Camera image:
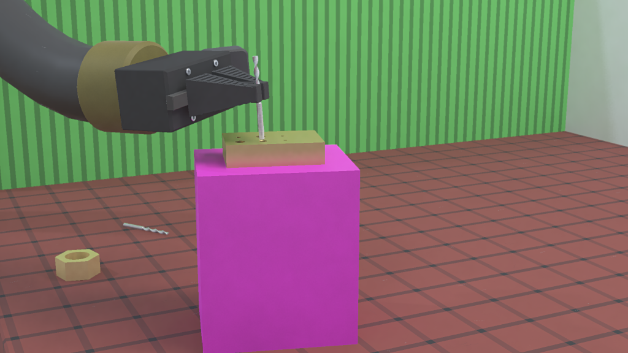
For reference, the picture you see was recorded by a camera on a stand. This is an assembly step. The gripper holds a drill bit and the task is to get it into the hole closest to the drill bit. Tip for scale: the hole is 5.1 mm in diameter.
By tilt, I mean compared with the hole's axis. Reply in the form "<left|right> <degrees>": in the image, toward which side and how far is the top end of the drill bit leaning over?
left 4
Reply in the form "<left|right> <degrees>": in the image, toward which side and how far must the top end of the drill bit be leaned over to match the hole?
right 4
